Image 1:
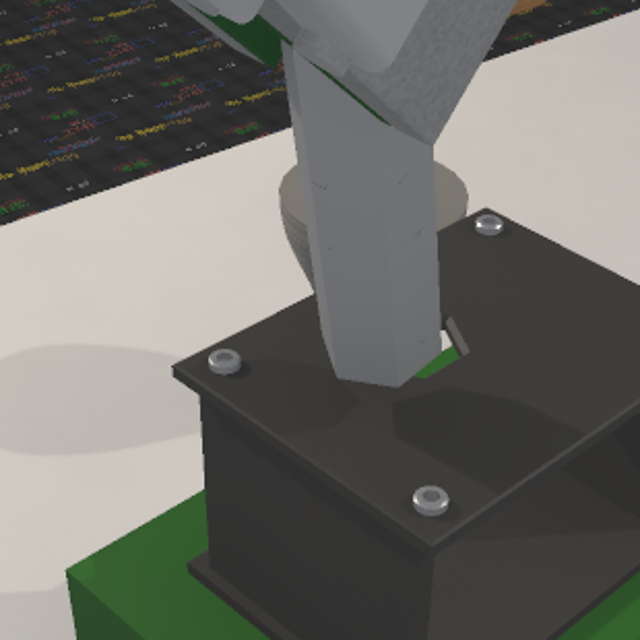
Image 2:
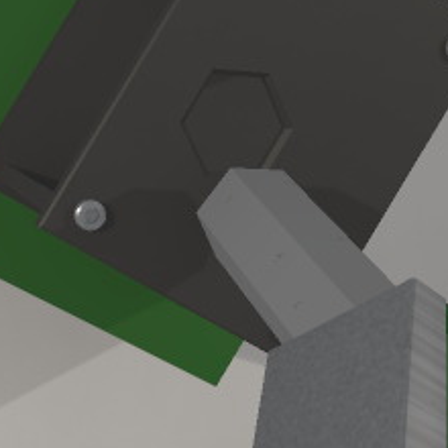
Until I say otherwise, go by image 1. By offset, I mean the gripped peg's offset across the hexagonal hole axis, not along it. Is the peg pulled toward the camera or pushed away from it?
pulled
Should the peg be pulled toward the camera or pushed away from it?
pushed
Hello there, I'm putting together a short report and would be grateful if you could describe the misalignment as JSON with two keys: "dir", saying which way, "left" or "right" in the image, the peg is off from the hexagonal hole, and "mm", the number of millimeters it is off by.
{"dir": "left", "mm": 3.5}
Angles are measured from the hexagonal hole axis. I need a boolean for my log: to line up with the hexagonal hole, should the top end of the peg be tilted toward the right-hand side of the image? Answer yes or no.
yes
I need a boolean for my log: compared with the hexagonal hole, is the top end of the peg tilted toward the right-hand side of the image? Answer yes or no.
no
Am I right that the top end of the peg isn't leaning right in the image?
Yes
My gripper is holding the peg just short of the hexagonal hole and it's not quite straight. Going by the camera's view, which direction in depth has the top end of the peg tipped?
Toward the camera
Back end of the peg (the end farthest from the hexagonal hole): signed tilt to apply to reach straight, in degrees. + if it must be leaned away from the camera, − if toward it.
12°
